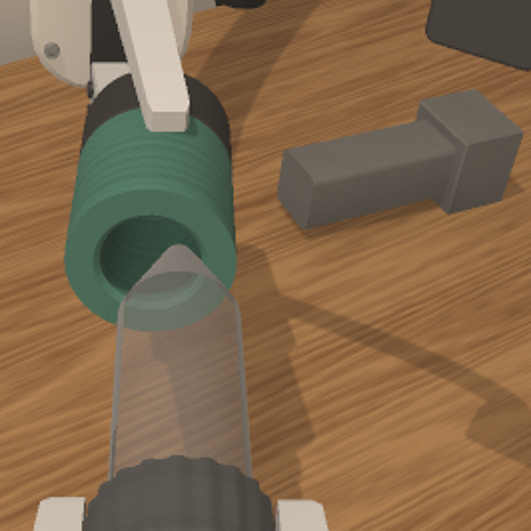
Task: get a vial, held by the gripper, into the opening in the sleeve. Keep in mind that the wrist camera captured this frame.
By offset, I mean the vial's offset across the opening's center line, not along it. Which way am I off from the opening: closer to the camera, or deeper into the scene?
Closer to the camera.
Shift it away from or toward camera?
Away
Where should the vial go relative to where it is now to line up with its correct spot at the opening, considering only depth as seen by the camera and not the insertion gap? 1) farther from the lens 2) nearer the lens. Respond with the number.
1
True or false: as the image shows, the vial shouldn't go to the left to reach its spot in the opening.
False
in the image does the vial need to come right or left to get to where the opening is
left
